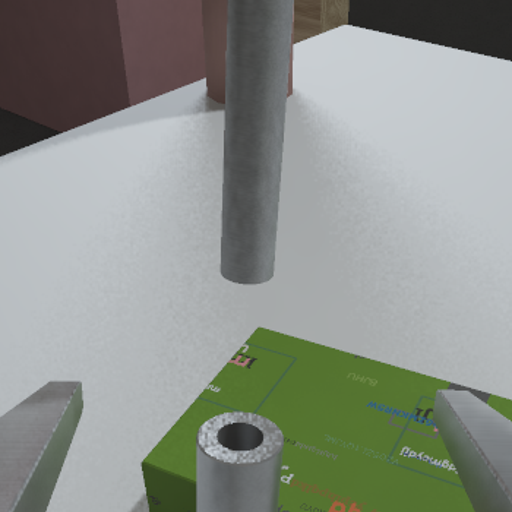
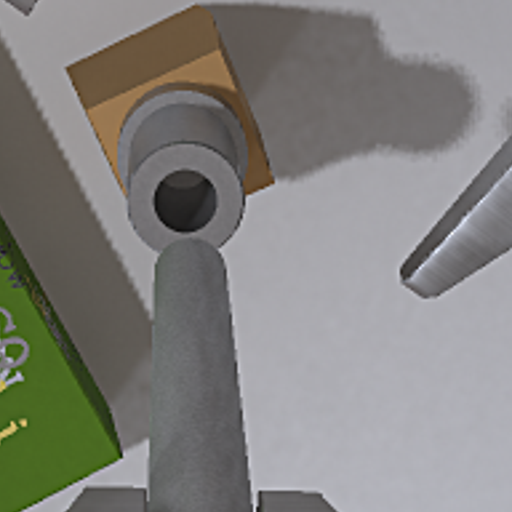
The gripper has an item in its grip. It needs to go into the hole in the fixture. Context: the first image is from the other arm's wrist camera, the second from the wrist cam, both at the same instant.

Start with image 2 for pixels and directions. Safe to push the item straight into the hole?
Yes. It's lined up and straight, so guide it straight in.
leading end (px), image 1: [247, 272]
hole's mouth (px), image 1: [240, 436]
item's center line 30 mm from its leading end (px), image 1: [256, 92]
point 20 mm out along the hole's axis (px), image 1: [243, 353]
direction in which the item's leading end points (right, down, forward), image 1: [-0.05, 0.80, 0.59]
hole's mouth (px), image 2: [185, 201]
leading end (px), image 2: [190, 273]
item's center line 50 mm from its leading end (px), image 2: [196, 416]
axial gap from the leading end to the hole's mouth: 3.69 cm
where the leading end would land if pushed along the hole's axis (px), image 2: [185, 201]
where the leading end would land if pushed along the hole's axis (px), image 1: [240, 436]
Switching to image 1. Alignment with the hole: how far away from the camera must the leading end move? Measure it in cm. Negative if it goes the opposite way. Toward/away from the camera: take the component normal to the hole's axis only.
-0.01
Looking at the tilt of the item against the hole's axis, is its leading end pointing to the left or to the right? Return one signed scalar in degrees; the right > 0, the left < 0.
-0.5
